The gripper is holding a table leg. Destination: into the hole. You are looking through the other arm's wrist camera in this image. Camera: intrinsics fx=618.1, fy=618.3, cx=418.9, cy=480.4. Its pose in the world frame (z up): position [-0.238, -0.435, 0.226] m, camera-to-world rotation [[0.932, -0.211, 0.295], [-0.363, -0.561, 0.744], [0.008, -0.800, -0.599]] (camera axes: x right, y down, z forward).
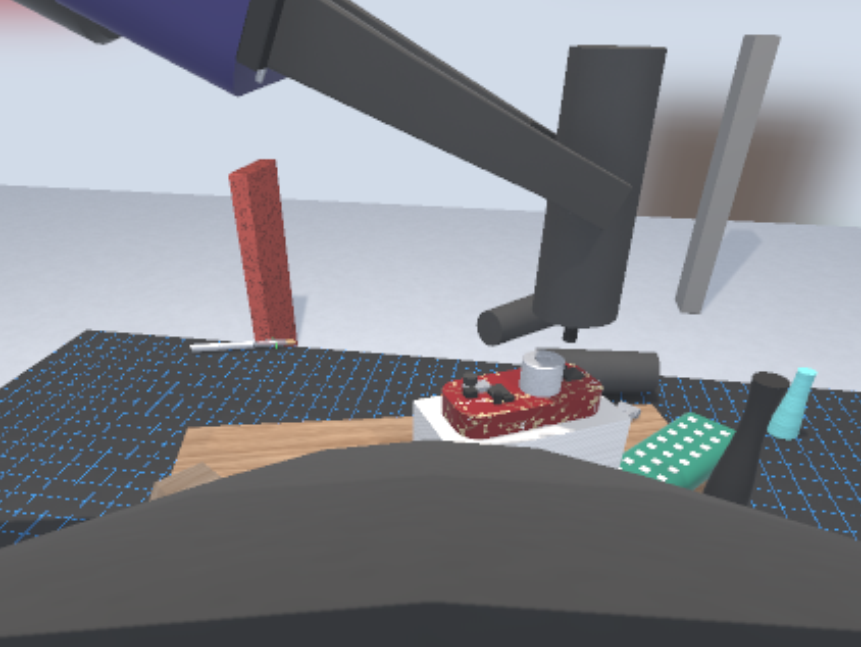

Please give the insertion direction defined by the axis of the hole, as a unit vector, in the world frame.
[0.00, 0.00, -1.00]

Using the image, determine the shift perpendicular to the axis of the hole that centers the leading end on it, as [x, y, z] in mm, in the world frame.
[-9.2, 3.0, 0.0]

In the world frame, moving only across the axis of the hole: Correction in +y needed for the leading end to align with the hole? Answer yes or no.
Yes

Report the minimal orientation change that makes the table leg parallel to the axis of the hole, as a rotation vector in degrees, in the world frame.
[0, 0, 0]

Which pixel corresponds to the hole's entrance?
(543, 358)

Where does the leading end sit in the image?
(569, 340)

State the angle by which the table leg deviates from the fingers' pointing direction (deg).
65

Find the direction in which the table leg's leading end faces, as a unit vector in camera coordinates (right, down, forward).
[-0.01, 0.80, 0.60]

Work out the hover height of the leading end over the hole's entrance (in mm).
8.1

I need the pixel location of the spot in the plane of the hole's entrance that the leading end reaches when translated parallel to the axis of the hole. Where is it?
(566, 358)

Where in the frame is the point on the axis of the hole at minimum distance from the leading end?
(546, 340)
